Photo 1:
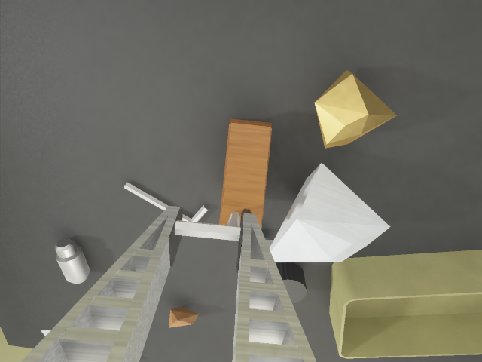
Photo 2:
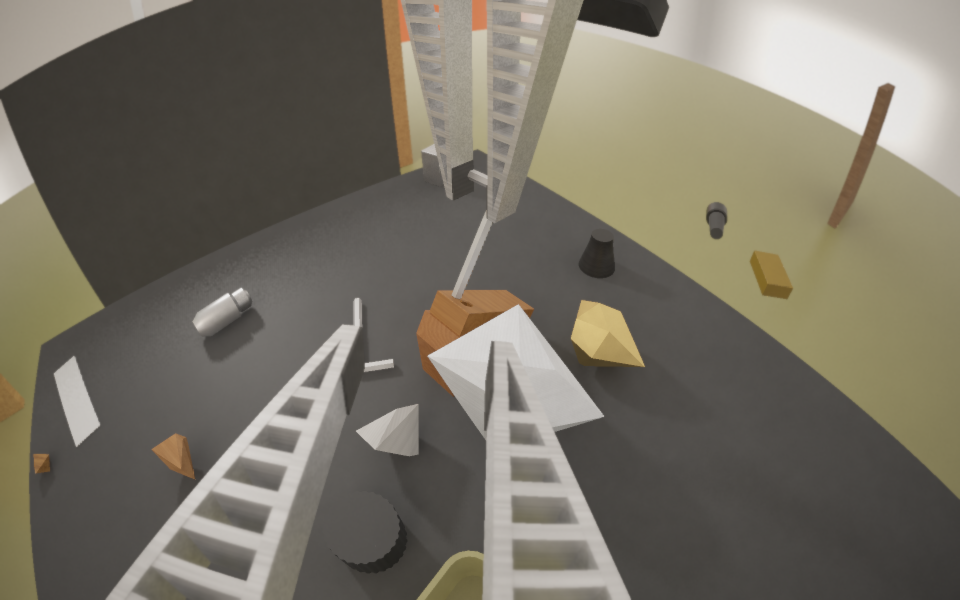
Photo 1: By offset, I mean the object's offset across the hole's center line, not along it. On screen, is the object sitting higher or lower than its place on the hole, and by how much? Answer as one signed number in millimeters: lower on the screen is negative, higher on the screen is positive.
-1.2 mm
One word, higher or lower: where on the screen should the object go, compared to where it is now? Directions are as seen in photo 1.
higher
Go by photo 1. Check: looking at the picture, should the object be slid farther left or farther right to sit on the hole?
Farther right
